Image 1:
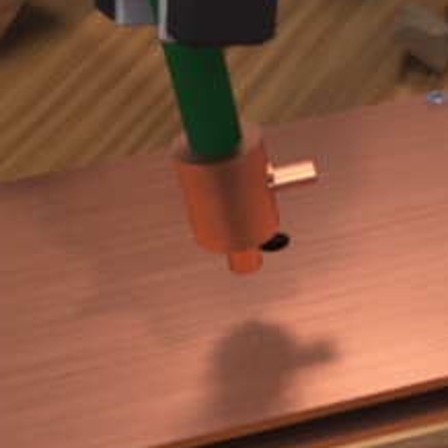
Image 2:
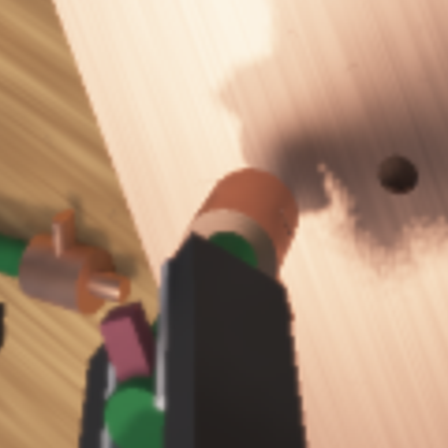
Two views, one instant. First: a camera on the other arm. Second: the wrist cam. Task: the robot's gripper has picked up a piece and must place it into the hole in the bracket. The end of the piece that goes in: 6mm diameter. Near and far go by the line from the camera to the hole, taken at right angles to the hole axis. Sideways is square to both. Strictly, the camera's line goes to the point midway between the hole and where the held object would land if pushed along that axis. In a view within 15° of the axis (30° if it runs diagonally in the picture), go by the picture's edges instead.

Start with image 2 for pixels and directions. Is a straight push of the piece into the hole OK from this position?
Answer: Not yet. Shift the piece 19.3 mm right and 9.0 mm closer to the camera. Then guide it straight in.
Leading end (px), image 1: (246, 265)
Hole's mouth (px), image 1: (273, 242)
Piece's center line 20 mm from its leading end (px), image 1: (222, 167)
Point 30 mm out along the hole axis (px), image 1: (244, 107)
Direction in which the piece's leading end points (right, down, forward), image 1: [0.12, 0.78, 0.62]
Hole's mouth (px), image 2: (397, 175)
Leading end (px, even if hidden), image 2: (263, 194)
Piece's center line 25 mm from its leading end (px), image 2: (227, 259)
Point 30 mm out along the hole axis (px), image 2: (377, 250)
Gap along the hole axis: 10.1 mm
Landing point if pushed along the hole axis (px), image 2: (275, 172)
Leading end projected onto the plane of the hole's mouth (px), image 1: (256, 309)

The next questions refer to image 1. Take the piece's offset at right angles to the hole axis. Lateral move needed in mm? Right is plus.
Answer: 6.0 mm

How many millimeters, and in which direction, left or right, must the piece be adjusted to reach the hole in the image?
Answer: 6.0 mm, right
